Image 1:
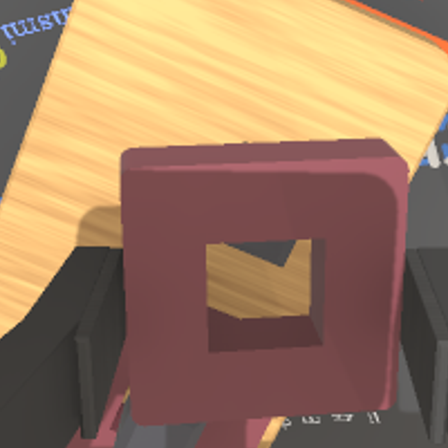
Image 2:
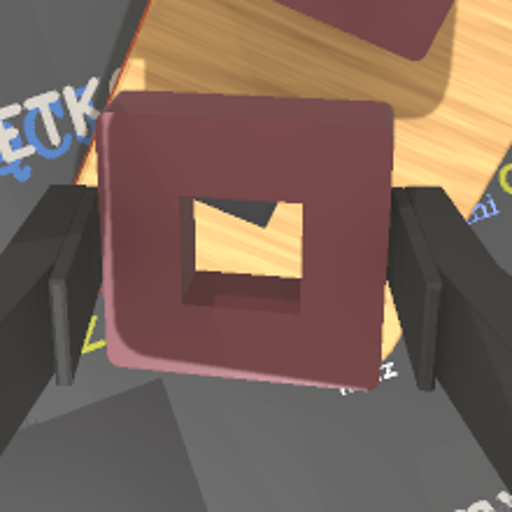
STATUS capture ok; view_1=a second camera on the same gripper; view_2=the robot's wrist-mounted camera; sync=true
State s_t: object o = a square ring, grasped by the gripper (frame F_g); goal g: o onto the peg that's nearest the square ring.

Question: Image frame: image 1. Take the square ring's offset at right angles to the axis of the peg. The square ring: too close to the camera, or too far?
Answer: Too far

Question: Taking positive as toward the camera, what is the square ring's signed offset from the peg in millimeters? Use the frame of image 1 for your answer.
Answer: -0.7 mm

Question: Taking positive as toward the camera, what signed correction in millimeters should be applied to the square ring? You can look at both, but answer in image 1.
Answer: +0.7 mm

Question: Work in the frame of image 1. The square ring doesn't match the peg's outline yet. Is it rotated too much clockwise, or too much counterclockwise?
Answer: It's rotated too much counterclockwise.

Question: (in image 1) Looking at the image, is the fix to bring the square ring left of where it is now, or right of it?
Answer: The fix is to bring it right.

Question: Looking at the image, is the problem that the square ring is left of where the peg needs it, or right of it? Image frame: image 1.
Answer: It's left of it.

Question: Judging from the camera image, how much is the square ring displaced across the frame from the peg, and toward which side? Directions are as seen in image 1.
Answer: 0.9 mm toward the left

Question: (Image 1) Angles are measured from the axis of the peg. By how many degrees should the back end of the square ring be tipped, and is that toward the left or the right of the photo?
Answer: 8.4°, toward the left.

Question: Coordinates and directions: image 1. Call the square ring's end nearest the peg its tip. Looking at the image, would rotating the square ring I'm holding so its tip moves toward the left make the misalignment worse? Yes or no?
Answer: Yes

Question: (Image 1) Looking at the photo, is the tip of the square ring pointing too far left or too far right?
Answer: It's pointing too far left.
